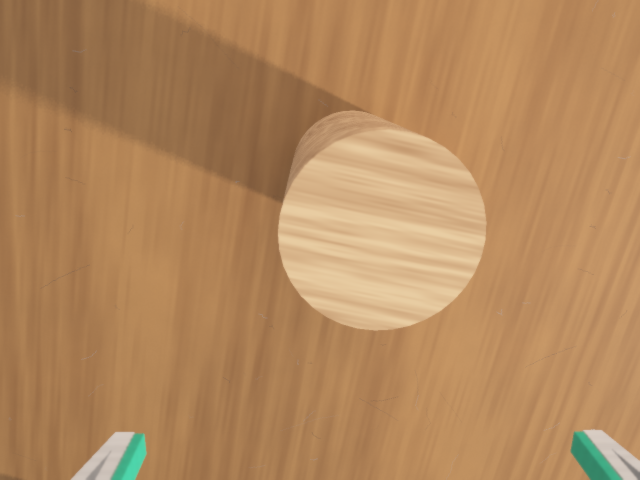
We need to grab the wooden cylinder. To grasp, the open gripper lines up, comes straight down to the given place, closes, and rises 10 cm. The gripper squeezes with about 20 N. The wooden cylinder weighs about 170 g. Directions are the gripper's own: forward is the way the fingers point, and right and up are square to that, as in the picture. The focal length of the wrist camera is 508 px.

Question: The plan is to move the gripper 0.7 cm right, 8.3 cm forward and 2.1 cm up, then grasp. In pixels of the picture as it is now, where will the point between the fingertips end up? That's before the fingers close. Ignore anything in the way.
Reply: (360, 227)

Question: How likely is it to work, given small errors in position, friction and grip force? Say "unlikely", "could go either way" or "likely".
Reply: likely

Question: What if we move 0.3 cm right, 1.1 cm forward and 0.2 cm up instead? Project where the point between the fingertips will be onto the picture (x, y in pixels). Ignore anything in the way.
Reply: (368, 396)

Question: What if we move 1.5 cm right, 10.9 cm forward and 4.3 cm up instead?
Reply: (375, 150)
